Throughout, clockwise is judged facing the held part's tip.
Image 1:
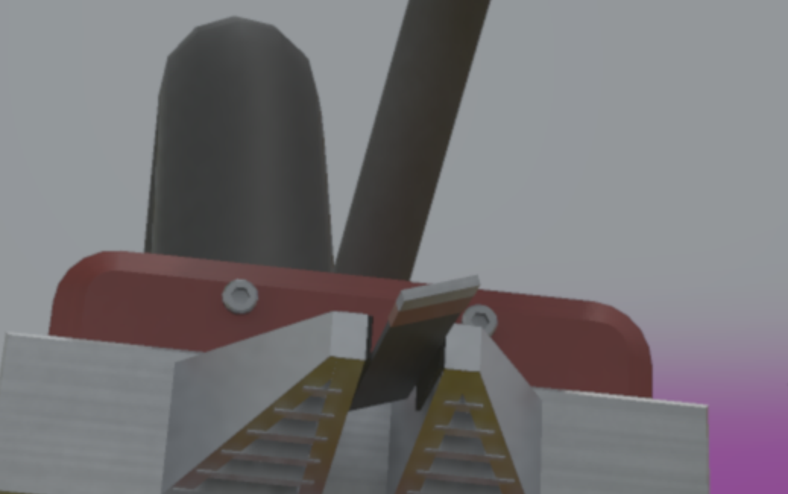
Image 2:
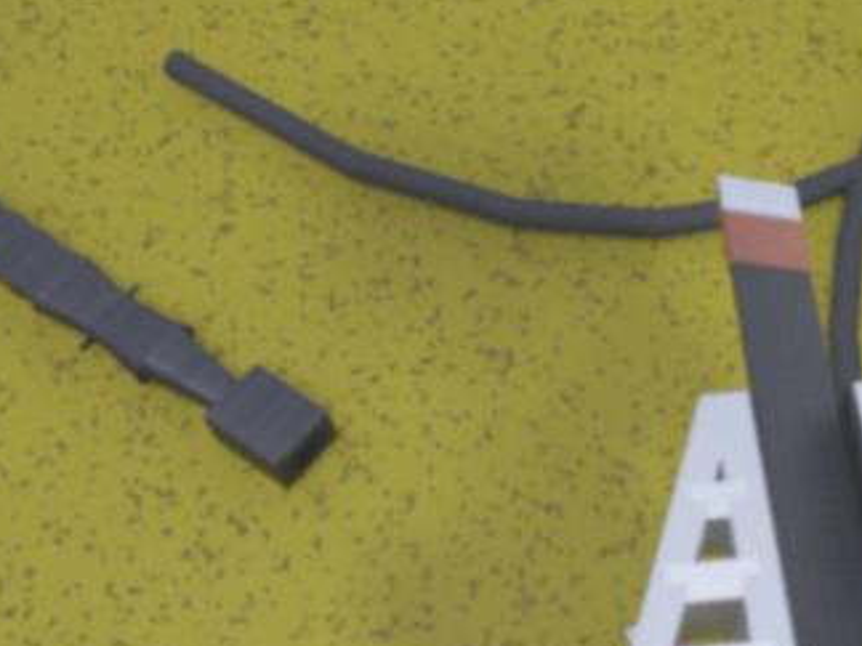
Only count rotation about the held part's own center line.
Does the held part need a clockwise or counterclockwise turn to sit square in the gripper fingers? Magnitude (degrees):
Clockwise, 18 degrees
